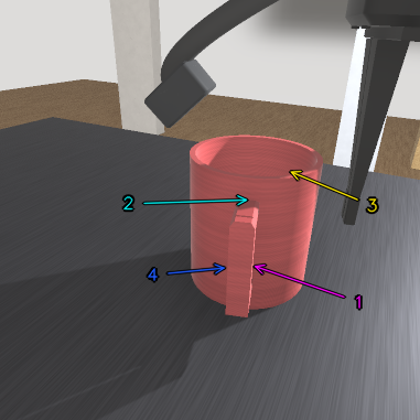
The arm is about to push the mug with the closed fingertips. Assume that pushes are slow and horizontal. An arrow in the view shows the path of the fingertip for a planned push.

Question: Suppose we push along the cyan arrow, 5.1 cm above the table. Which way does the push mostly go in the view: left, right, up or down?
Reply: right

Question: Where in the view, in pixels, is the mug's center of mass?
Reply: [249, 229]

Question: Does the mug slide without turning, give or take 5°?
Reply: No.
